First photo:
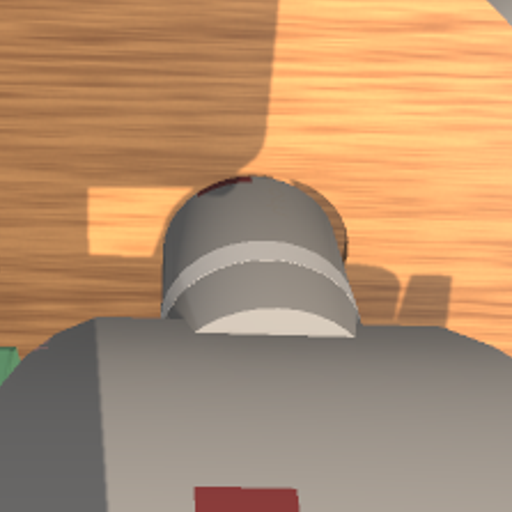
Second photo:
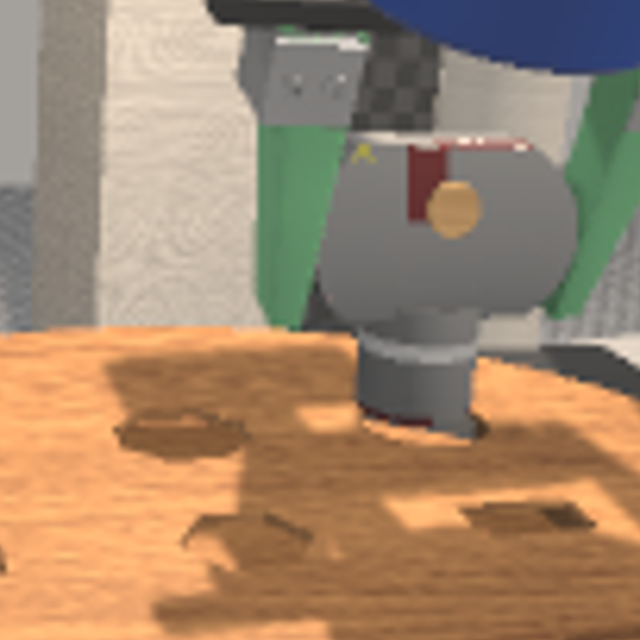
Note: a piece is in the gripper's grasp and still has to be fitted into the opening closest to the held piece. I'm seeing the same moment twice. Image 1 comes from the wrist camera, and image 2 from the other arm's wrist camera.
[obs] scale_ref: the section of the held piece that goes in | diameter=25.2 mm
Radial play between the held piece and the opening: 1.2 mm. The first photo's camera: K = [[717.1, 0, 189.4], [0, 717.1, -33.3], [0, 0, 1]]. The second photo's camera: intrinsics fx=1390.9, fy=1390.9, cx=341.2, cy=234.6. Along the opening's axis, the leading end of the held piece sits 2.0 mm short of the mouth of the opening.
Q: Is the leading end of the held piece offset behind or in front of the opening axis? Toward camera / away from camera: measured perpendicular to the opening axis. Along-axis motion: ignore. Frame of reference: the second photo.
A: behind

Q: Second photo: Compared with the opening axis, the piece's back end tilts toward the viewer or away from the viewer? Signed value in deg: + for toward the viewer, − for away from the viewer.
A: 0
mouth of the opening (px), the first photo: [257, 251]
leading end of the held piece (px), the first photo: [248, 244]
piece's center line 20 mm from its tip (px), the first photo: [263, 358]
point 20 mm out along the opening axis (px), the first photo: [274, 364]
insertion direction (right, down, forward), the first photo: [-0.01, -0.33, 0.94]
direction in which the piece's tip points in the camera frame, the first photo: [-0.01, -0.33, 0.94]
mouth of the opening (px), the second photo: [424, 420]
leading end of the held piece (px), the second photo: [412, 407]
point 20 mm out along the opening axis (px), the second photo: [433, 331]
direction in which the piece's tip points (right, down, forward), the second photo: [-0.08, 0.97, 0.22]
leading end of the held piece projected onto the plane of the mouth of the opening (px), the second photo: [411, 416]
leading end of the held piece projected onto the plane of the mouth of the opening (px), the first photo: [247, 235]
